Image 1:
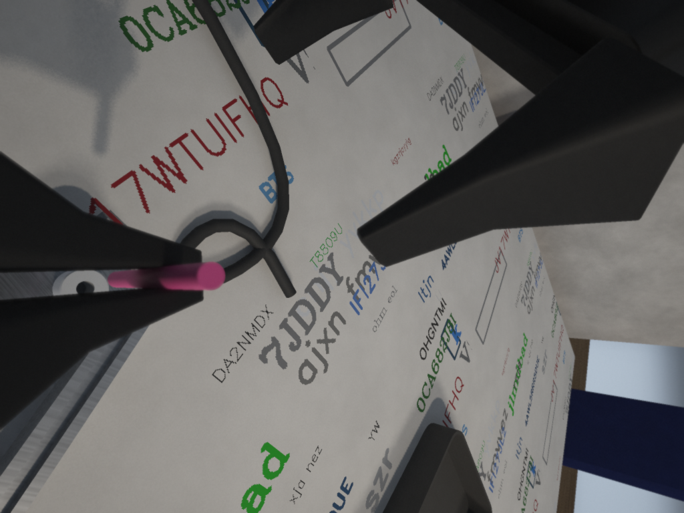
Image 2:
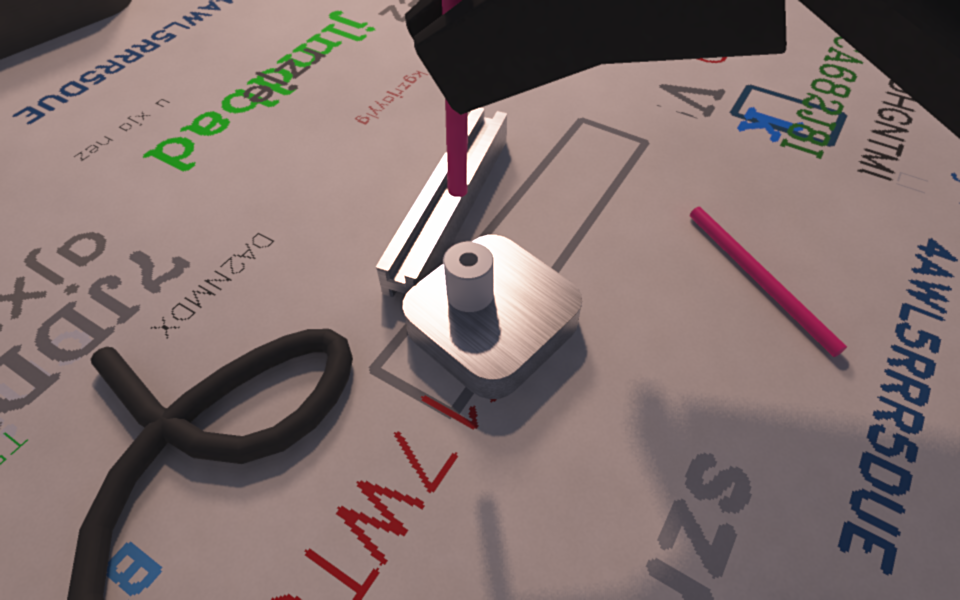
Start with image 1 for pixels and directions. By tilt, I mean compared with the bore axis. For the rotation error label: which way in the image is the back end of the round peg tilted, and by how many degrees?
Left, 2°
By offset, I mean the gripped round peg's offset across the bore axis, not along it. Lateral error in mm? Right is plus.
2 mm
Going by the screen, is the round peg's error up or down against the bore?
The error is up on the screen.
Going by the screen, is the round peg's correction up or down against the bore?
The correction is down on the screen.
